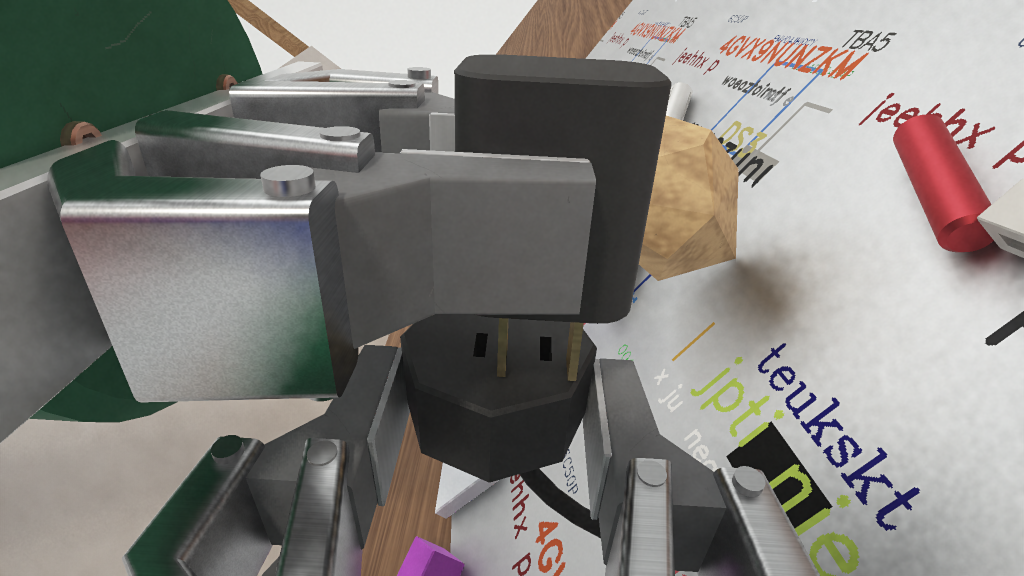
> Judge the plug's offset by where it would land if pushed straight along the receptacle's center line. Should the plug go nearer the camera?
No

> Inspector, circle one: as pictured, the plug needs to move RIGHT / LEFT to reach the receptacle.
Left

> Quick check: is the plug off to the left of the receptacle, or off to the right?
It's off to the right.

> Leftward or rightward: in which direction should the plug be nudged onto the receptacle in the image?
Leftward

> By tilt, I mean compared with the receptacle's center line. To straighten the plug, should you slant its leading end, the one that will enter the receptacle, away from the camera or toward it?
away

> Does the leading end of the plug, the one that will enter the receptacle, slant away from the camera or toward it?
toward
